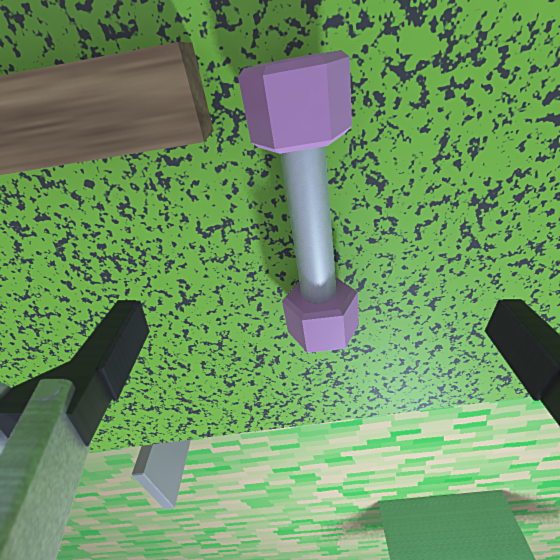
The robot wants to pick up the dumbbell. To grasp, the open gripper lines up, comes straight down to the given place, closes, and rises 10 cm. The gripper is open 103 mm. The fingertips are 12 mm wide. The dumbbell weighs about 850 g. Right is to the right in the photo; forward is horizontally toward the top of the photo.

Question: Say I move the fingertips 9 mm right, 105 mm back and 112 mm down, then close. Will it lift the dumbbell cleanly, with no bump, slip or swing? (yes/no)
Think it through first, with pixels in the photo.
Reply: Open fingertips: [238, 325] and [376, 325]
Their height above the table: 20 mm
Way in: clear.
The fingers overlap it by 25 mm from their tips.
Width at the pads: 52 mm
Once gripped, the pads press on it head-on.
Weight: about 850 g
Center of mass: [311, 227], 83 mm horizontally from the middle of where it's gripped
That's more twist than the pads can resist.
Answer: no
